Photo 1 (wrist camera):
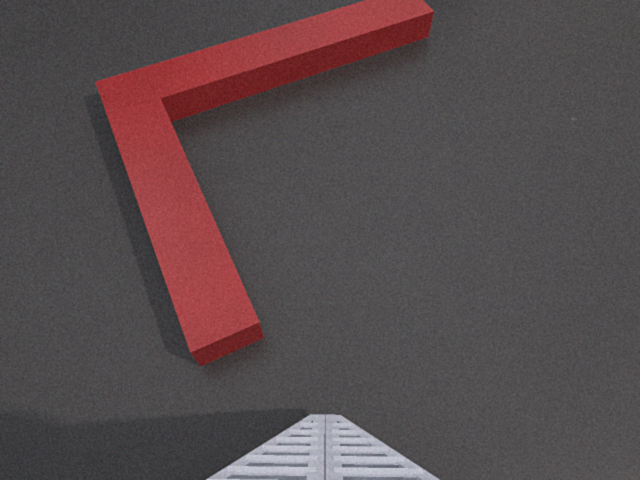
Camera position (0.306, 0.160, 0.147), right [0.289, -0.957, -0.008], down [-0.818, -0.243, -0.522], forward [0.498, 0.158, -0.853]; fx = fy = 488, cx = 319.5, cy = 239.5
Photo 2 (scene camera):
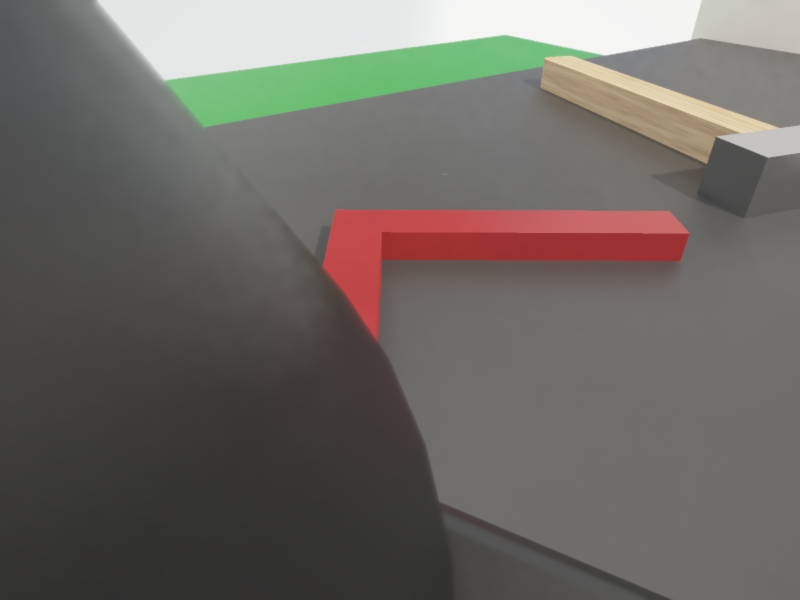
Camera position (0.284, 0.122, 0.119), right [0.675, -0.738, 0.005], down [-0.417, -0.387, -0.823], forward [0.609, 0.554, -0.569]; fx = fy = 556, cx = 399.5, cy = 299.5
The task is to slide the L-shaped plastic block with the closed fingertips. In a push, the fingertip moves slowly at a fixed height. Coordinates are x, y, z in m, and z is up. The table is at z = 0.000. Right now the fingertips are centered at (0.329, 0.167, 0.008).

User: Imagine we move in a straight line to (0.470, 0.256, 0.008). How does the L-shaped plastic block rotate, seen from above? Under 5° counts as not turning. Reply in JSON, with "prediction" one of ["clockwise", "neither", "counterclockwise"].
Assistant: {"prediction": "neither"}

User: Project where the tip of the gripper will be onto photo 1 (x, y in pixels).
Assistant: (222, 46)

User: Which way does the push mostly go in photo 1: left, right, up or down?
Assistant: up

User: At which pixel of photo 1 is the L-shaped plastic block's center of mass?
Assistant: (240, 114)

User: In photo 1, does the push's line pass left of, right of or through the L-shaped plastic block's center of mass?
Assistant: Through it
